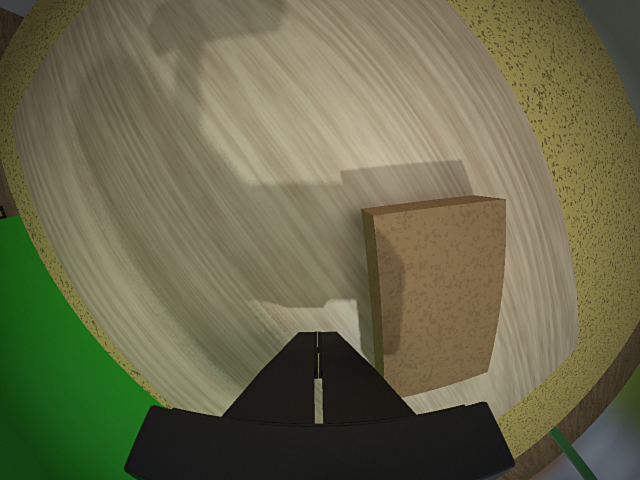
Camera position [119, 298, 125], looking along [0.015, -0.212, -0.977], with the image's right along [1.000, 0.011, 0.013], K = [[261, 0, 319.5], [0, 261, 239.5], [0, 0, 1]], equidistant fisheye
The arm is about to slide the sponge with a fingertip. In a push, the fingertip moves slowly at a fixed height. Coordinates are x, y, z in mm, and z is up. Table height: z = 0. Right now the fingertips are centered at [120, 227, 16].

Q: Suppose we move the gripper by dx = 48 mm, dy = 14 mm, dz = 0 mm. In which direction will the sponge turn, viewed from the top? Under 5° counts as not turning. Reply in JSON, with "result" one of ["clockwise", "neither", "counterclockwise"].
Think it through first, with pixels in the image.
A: The push goes from [317, 334] to [415, 306].
In the image, it goes mostly right.
The center of mass is at [436, 301].
The push's line passes through the center of mass.
Pushing right, through the center of mass, slides it with almost no turn.
Answer: {"result": "neither"}

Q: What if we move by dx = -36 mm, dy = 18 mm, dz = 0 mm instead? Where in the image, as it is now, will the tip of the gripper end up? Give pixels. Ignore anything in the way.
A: [240, 299]
